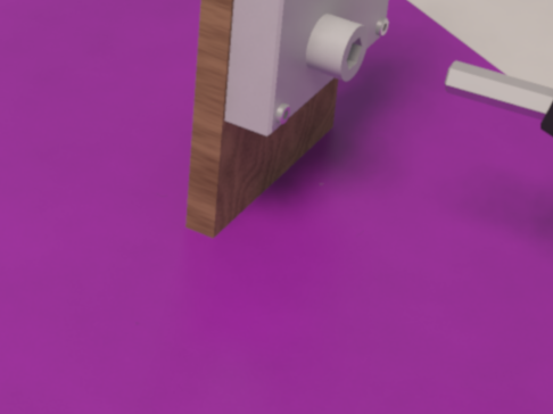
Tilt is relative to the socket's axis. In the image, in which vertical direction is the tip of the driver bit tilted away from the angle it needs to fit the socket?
Down
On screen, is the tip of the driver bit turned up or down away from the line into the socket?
down
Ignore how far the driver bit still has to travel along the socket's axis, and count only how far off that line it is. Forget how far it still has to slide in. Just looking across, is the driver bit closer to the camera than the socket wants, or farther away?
farther away
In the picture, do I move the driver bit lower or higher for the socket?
Move it lower in the picture.
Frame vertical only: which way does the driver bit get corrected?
Toward the bottom
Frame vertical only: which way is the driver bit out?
Toward the top
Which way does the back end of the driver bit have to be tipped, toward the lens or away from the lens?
Toward the lens
